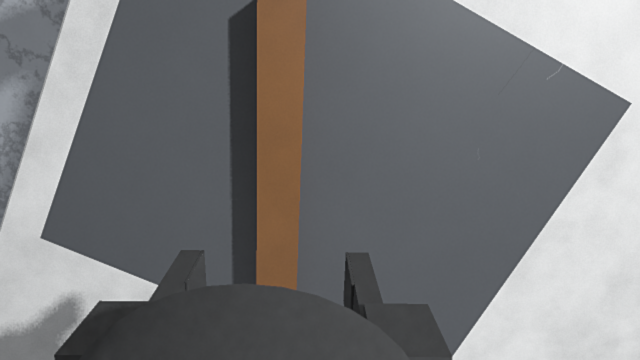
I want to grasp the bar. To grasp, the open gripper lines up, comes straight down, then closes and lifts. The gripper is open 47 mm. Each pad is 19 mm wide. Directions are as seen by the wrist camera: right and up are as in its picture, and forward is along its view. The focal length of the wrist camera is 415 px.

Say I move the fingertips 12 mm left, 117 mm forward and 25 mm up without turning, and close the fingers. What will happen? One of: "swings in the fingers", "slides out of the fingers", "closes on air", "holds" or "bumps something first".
holds

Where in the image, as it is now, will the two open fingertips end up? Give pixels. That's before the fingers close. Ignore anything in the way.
(238, 191) and (313, 193)
